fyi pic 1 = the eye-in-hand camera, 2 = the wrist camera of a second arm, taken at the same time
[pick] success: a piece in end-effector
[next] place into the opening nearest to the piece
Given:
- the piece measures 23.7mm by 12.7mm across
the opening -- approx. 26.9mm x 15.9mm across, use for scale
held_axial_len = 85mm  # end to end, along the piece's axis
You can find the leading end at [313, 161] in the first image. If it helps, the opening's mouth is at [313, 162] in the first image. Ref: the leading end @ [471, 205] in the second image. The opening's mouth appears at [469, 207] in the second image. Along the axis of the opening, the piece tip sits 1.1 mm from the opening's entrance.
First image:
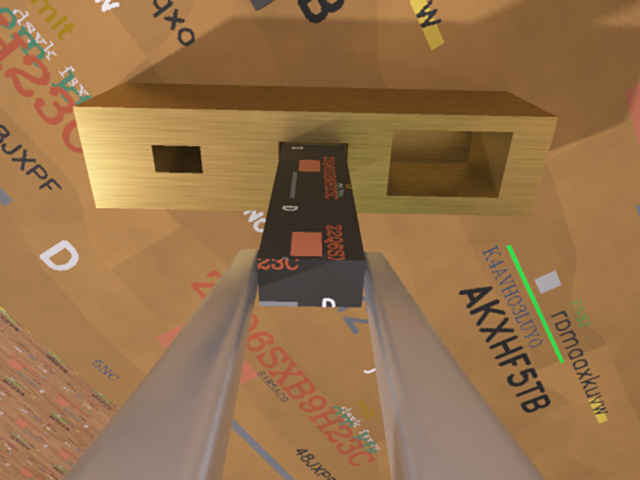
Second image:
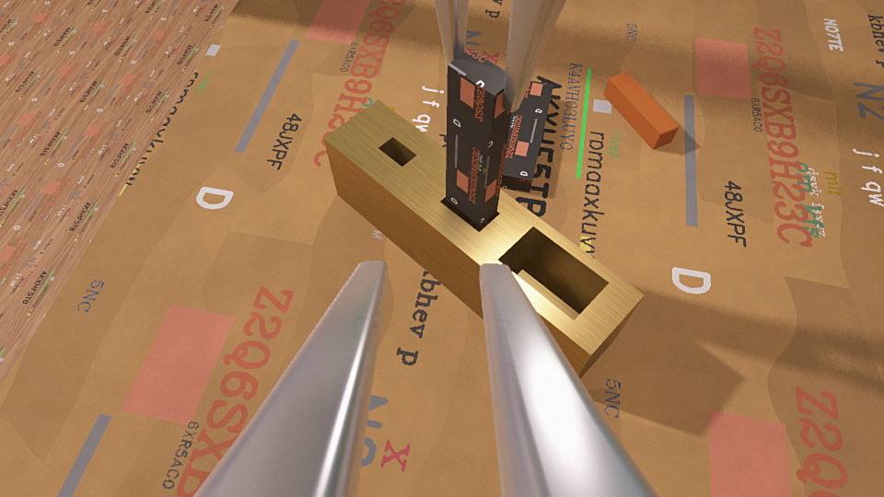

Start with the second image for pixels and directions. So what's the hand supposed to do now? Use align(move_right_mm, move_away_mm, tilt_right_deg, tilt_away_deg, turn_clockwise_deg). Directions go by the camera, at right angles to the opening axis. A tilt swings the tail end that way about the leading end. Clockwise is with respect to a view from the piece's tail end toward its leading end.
align(-0.5, -0.7, 0, 0, 0)
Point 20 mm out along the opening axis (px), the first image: [312, 180]
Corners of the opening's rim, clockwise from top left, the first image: [278, 141], [348, 143], [346, 182], [279, 180]
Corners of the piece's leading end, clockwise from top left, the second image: [445, 199], [462, 184], [497, 211], [480, 226]
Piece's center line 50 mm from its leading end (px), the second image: [476, 136]
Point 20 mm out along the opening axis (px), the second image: [471, 182]
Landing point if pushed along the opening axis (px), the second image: [471, 206]
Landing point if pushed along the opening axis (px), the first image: [313, 160]
